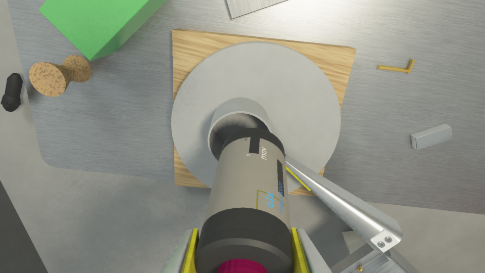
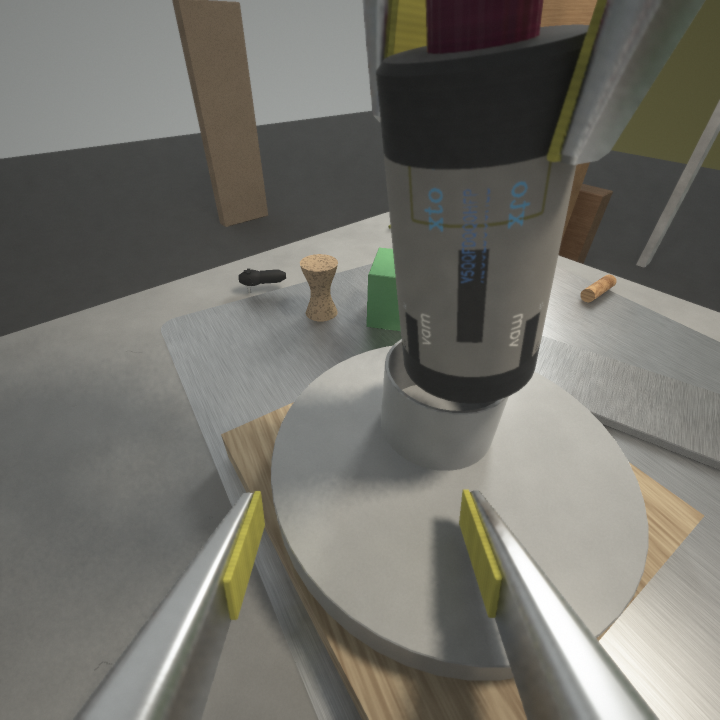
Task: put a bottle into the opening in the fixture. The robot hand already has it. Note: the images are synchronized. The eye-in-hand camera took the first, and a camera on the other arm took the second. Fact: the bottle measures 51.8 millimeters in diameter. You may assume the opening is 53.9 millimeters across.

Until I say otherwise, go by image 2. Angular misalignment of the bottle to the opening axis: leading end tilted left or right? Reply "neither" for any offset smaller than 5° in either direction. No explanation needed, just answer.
Right

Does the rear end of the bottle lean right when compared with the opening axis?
No

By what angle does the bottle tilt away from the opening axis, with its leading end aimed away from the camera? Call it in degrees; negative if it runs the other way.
4

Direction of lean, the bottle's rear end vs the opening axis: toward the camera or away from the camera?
Toward

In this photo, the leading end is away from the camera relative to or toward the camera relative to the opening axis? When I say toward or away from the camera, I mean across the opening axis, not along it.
Toward

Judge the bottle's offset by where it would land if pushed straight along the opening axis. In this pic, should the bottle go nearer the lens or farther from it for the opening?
Farther

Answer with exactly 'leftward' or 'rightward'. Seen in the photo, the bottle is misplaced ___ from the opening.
rightward

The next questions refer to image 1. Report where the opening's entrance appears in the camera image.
x=240, y=142

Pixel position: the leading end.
x=253, y=153

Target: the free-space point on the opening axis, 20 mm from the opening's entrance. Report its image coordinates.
x=240, y=153

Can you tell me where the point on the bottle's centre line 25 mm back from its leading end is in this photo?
x=251, y=173

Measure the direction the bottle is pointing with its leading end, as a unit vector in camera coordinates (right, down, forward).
[0.08, -0.55, 0.83]

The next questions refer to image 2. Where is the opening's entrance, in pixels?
x=447, y=366

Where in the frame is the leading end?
x=467, y=359

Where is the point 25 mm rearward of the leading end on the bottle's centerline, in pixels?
x=469, y=309

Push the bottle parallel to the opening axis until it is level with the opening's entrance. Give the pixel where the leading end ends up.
x=461, y=382

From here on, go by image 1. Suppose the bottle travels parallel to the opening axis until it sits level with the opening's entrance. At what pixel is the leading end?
x=252, y=146

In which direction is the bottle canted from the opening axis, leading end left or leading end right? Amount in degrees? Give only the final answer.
Right, 5°
